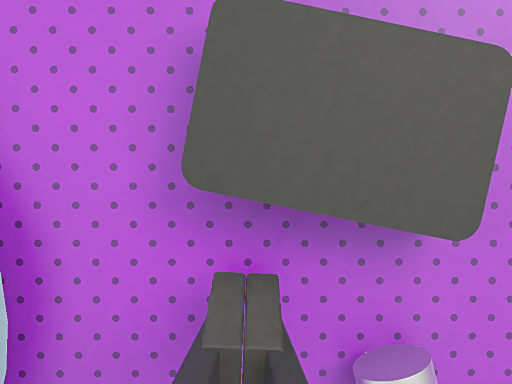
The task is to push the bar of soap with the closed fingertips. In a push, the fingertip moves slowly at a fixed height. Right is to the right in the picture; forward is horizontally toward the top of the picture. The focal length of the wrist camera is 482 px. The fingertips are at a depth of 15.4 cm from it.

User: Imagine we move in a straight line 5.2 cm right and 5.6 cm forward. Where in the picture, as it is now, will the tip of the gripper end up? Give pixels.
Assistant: (409, 114)

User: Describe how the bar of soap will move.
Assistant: It slides, and turns counterclockwise by about 25° (seen from above).
